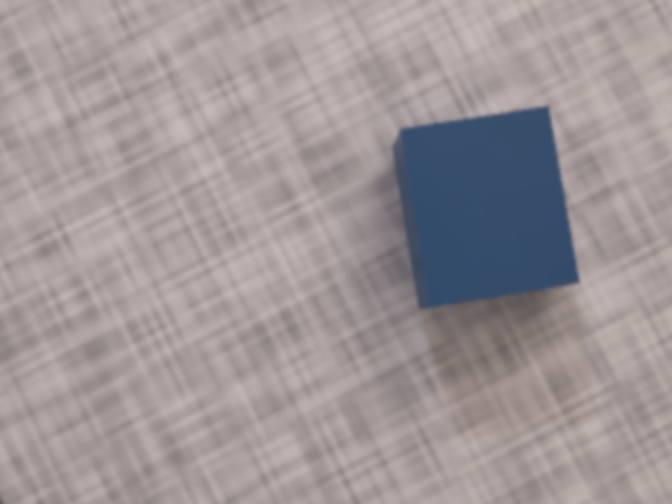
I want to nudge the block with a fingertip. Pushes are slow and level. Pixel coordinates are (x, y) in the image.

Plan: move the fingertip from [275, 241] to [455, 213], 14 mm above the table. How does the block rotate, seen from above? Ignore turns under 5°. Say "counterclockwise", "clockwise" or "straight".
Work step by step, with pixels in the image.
In the image, it goes mostly right.
The center of mass is at [481, 211].
The push's line passes through the center of mass.
Pushing right, through the center of mass, slides it with almost no turn.
Answer: straight
